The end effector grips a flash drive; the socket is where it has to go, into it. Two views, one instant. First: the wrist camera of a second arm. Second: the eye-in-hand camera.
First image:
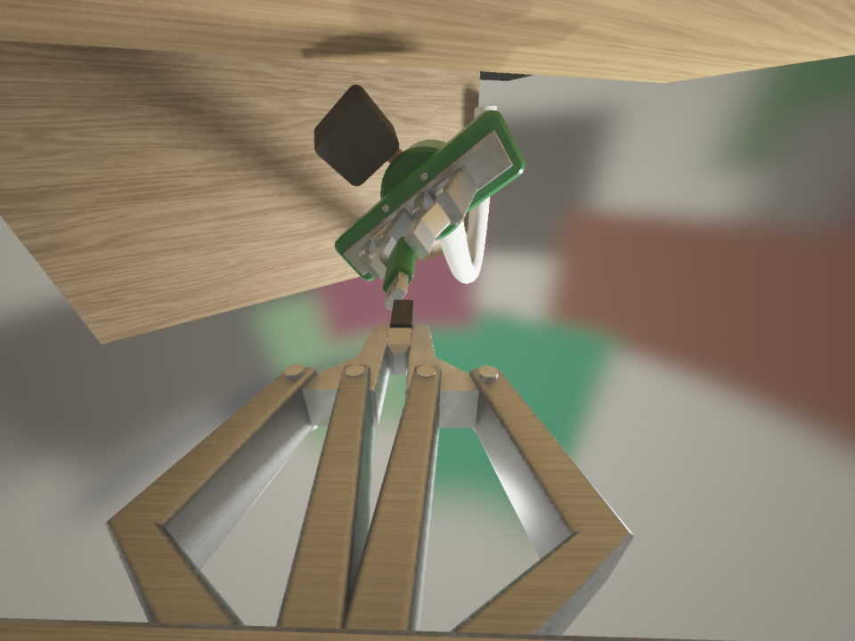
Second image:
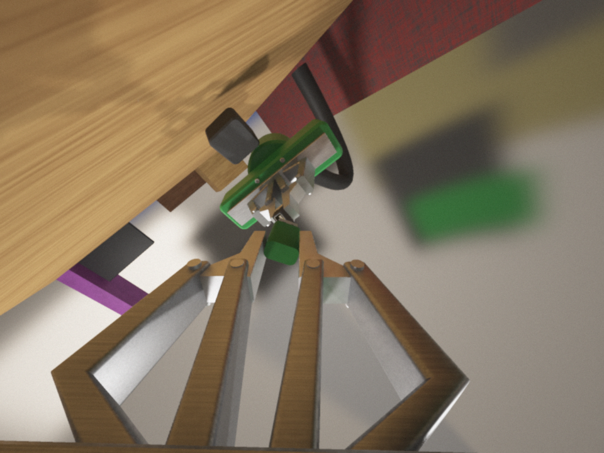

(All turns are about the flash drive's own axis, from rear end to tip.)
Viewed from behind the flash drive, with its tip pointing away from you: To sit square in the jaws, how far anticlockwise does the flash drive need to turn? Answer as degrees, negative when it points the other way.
20

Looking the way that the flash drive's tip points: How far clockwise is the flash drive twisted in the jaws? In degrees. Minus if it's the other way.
20
